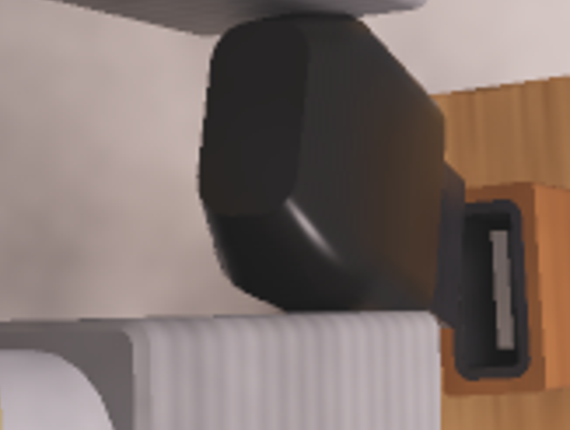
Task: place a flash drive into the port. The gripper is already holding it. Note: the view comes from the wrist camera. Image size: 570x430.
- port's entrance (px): [487, 290]
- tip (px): [434, 253]
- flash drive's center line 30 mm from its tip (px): [265, 125]
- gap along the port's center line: 4.7 mm
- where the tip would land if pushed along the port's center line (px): [464, 255]
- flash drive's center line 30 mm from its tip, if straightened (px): [163, 237]
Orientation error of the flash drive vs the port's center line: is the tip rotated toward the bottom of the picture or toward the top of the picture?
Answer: down
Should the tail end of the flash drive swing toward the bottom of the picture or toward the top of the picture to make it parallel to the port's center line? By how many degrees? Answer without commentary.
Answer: down, 13°
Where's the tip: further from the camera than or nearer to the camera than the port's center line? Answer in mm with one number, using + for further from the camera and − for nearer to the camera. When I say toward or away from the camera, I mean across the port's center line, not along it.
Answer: +2.3
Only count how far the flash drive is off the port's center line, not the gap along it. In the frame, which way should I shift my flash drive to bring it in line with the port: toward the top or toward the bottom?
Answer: bottom
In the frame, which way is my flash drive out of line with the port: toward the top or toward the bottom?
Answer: top
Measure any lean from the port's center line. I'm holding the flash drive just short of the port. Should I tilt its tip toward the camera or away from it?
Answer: Toward the camera.
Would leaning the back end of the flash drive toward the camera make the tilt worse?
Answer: Yes
